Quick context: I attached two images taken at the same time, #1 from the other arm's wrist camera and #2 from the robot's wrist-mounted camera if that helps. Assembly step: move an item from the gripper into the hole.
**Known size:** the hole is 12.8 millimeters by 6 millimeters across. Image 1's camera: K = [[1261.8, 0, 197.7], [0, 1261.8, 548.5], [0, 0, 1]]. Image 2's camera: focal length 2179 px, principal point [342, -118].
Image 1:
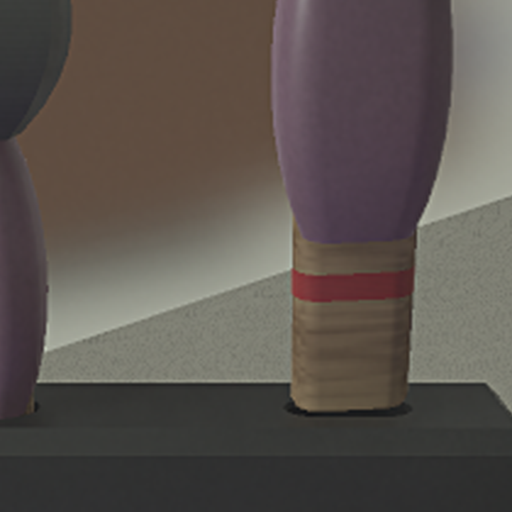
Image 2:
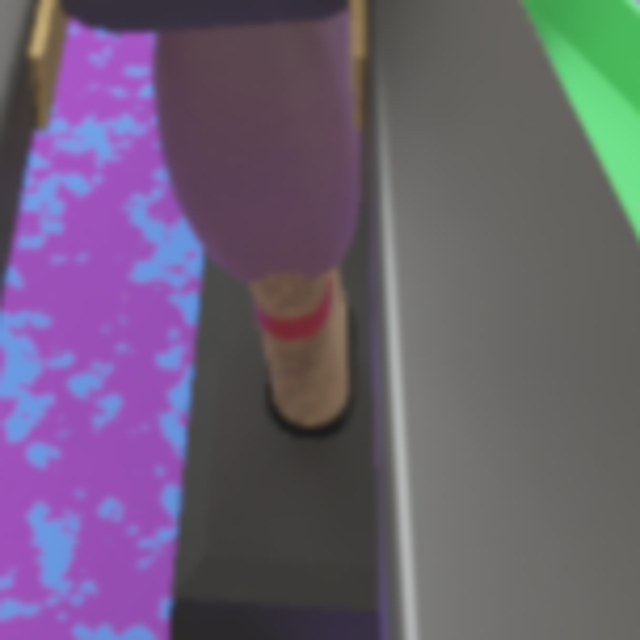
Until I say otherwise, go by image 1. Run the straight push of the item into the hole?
No. Swing the item's rear end 10° farther from the camera, pivoting on its leading end. Turn it 3° clockwise, as seen from its rear end. Then slide it straight in.

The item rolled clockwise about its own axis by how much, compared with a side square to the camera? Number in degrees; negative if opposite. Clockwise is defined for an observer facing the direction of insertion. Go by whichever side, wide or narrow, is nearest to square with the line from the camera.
-9
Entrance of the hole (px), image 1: [347, 407]
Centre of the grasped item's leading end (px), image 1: [349, 399]
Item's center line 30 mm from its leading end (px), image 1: [358, 106]
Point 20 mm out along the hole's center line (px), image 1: [356, 214]
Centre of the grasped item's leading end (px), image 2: [312, 359]
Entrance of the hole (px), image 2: [312, 364]
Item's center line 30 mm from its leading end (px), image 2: [263, 117]
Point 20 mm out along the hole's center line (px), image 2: [329, 219]
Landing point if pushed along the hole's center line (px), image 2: [311, 365]
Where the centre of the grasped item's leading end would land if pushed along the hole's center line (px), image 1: [348, 407]
